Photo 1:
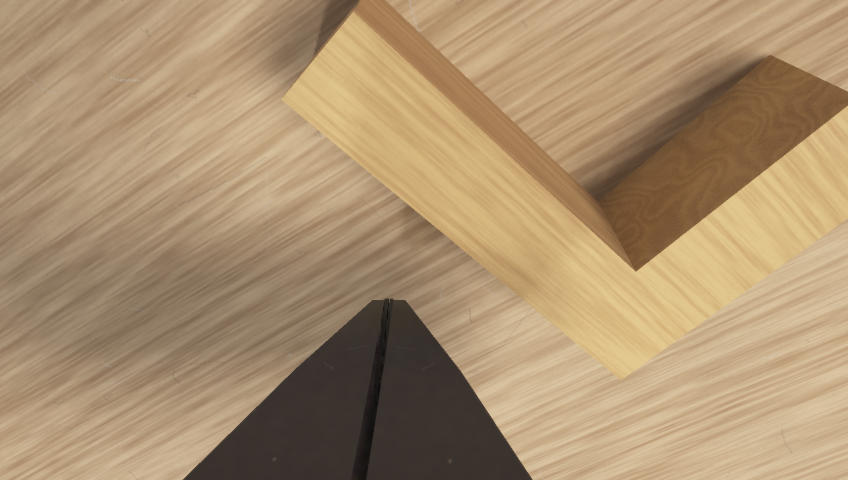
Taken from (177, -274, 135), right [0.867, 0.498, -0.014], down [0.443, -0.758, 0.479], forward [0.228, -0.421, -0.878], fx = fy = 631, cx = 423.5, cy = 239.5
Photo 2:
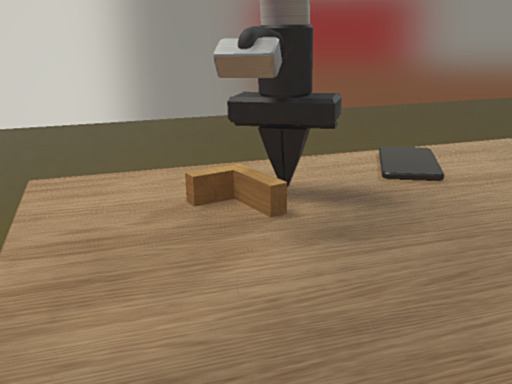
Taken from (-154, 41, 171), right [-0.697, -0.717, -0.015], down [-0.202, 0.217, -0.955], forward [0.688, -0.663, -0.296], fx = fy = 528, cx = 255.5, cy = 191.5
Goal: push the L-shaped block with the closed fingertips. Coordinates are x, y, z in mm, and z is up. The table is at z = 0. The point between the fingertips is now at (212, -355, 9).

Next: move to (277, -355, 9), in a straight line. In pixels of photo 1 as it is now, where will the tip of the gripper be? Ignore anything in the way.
(605, 413)

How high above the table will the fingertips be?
9 mm

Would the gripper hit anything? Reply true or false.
false
